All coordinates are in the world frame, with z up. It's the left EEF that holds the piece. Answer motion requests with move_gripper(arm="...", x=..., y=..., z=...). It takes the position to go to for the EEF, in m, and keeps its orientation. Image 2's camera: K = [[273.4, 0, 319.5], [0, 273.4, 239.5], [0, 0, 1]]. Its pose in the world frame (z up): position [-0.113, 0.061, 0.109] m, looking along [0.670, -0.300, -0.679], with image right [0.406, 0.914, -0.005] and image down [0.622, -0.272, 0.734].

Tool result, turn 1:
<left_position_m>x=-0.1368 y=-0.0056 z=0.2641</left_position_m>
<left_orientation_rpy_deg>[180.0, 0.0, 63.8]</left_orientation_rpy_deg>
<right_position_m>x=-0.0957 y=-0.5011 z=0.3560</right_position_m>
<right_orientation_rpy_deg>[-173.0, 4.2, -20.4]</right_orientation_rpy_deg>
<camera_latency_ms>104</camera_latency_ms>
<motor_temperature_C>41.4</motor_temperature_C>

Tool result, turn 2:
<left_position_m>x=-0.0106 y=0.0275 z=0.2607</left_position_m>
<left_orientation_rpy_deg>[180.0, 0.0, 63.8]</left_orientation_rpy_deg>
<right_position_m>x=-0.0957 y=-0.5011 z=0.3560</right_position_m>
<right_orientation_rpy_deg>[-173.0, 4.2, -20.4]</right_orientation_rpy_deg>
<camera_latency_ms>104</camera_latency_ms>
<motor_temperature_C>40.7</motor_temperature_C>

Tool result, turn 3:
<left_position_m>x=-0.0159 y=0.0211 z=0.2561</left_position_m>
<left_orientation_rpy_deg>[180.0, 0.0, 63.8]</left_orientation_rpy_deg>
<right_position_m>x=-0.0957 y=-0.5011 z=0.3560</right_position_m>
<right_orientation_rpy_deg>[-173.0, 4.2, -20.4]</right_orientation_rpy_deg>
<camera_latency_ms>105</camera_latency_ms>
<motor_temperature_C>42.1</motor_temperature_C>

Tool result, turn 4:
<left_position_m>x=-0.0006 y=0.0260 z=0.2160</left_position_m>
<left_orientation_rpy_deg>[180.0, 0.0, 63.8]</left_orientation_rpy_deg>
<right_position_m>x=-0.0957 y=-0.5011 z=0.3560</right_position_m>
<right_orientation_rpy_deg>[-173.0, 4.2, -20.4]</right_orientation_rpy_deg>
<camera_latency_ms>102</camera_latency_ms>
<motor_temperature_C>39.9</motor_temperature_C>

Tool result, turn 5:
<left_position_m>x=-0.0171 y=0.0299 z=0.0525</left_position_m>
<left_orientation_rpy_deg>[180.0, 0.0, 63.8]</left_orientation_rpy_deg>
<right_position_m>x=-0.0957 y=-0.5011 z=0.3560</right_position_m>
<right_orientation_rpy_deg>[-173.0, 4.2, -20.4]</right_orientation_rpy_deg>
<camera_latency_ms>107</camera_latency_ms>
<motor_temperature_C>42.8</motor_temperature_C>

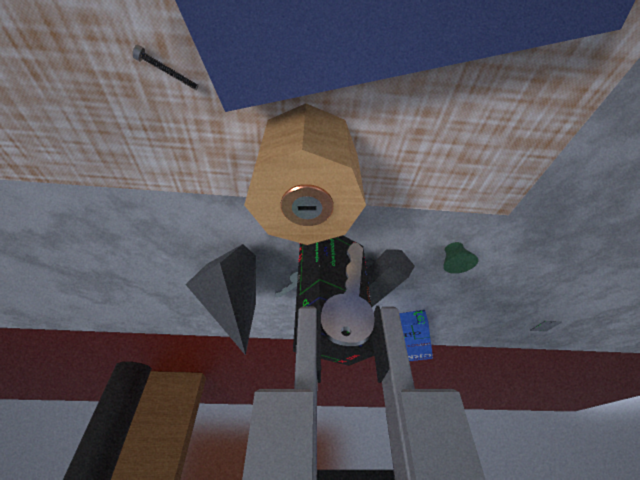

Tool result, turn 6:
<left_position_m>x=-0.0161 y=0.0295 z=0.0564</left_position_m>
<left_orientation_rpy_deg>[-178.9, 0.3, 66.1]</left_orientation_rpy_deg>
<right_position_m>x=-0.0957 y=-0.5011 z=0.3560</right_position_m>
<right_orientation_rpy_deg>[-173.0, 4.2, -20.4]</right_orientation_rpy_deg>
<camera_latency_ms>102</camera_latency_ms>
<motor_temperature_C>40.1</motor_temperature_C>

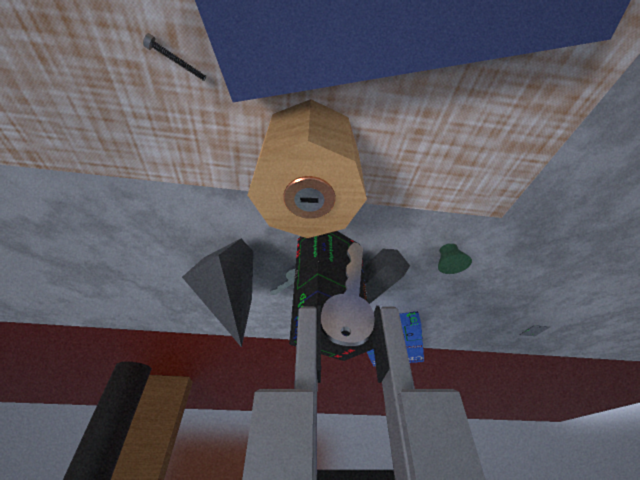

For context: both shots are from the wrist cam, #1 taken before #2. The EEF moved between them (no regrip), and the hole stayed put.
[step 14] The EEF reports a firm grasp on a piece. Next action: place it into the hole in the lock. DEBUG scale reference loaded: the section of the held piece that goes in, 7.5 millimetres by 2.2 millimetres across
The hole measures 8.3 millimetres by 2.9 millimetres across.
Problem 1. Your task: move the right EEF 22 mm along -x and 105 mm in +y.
move_gripper(arm="right", x=-0.1177, y=-0.3961, z=0.3560)
